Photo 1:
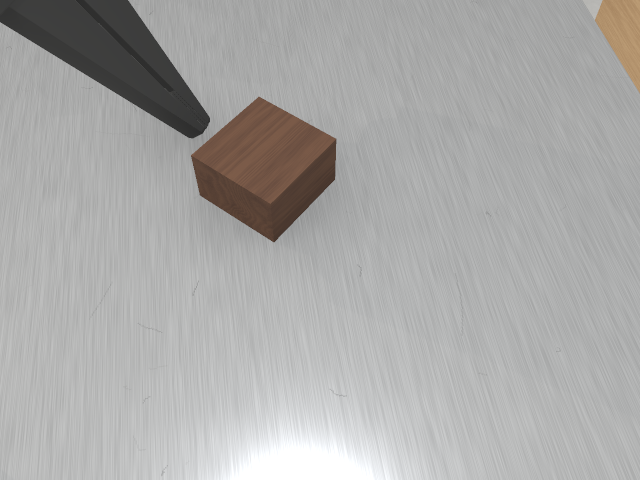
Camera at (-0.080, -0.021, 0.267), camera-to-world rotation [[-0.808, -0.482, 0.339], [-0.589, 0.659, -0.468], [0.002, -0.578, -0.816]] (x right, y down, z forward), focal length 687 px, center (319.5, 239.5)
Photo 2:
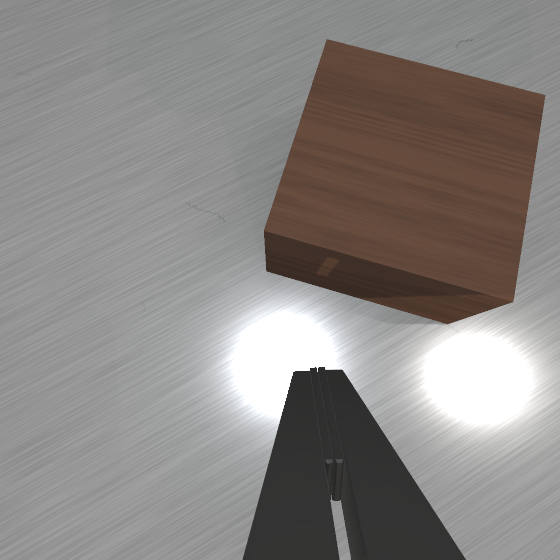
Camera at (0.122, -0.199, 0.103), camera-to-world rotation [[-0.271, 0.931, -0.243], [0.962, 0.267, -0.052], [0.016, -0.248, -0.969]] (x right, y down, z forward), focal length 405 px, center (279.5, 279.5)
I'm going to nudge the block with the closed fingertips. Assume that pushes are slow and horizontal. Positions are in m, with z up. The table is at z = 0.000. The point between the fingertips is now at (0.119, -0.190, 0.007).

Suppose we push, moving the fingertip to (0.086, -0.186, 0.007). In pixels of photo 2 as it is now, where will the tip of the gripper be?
(363, 257)

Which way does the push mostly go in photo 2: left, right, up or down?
up

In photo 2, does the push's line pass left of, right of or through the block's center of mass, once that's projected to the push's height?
Through it

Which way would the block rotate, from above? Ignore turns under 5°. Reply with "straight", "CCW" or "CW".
straight

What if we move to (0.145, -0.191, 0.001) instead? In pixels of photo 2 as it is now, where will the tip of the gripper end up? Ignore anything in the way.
(282, 493)

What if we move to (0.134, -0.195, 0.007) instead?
(278, 442)
